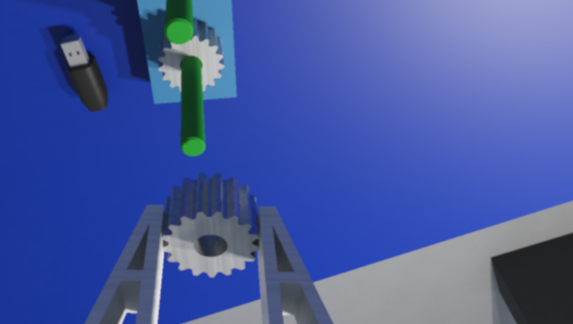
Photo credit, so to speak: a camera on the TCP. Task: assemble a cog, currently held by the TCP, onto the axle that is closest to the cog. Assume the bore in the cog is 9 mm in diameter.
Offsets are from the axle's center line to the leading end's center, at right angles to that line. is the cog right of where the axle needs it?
yes
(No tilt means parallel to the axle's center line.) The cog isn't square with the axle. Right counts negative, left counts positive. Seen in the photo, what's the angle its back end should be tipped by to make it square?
-3°
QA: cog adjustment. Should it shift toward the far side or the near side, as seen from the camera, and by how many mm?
Near side, 1.0 mm
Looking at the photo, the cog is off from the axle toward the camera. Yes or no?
No
